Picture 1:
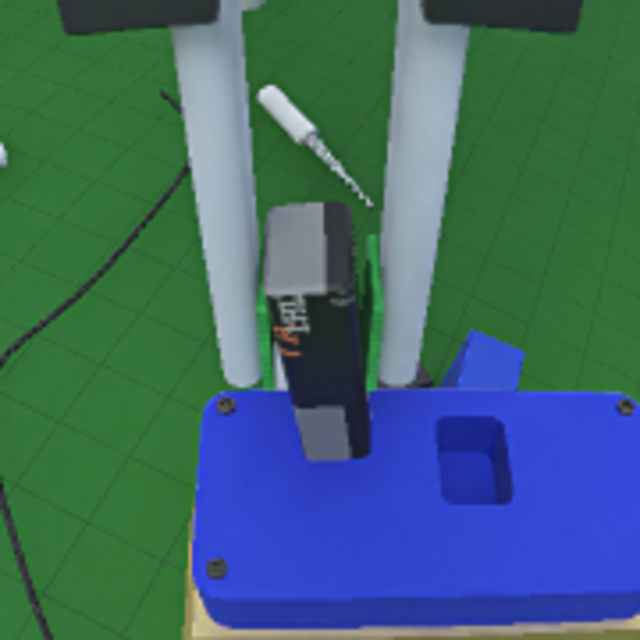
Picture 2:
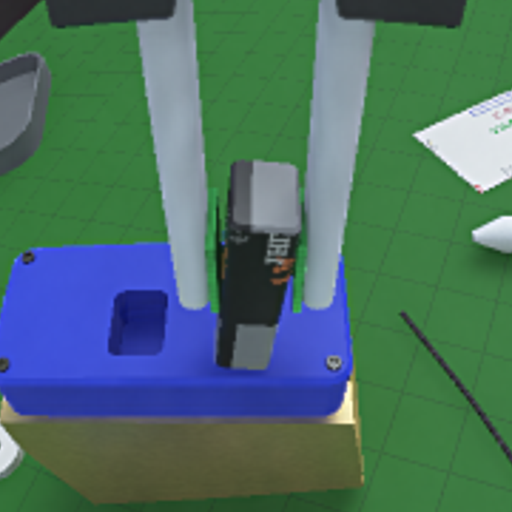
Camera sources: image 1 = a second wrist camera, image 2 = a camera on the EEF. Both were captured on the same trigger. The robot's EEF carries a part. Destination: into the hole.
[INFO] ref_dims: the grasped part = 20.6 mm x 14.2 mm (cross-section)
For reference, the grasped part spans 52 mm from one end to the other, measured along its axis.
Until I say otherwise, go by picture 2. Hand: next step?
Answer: Swing the part's rear end 6° left, pivoting on its tip. Move the part 27.1 mm left and 12.8 mm away from the camera. Then guide it straight in.
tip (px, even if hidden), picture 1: (337, 419)
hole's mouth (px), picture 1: (474, 459)
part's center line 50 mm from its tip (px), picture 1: (309, 252)
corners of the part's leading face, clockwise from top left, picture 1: (308, 385), (365, 381), (368, 456), (308, 460)
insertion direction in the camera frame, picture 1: [0.00, 0.46, 0.89]
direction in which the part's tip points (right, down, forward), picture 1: [0.11, 0.45, 0.88]
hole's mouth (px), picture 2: (138, 322)
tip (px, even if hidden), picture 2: (241, 336)
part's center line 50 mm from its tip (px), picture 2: (264, 200)
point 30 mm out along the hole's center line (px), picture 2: (119, 251)
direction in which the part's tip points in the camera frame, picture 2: [-0.11, 0.47, 0.88]
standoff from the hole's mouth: 3.7 mm
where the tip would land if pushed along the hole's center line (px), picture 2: (242, 344)
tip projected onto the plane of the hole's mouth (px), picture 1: (337, 429)
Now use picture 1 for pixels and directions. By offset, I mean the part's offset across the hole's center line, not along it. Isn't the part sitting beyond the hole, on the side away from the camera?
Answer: Yes
